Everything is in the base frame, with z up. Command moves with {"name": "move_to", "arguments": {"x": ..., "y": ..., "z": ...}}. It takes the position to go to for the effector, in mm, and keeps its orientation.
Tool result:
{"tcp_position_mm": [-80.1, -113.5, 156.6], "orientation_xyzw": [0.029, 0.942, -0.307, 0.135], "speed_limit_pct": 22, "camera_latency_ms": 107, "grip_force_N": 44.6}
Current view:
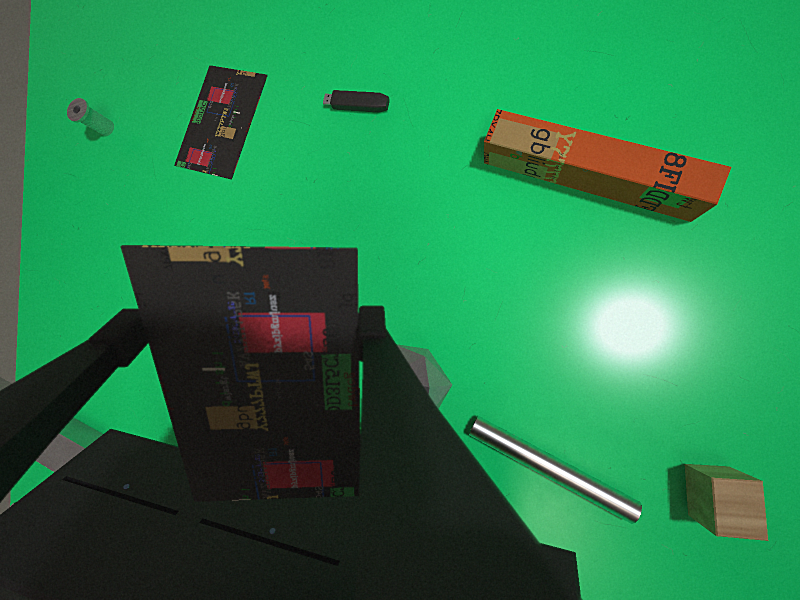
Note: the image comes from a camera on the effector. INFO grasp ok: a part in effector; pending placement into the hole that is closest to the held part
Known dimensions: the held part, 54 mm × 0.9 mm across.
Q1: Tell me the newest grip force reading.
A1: 44.6 N

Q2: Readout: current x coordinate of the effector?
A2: -80.1
